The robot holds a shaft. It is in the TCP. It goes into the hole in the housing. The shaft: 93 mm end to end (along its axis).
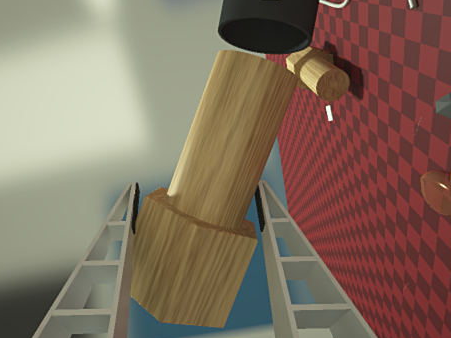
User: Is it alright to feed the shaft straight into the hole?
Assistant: No. Swing the shaft's tail end 10° right and 4° toward the camera, pivoting on its tip. Then guide it straight in.
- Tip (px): (257, 67)
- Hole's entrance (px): (263, 37)
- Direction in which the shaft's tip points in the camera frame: [0.34, -0.93, -0.11]
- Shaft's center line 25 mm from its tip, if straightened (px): (245, 133)
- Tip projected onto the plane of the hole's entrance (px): (263, 37)
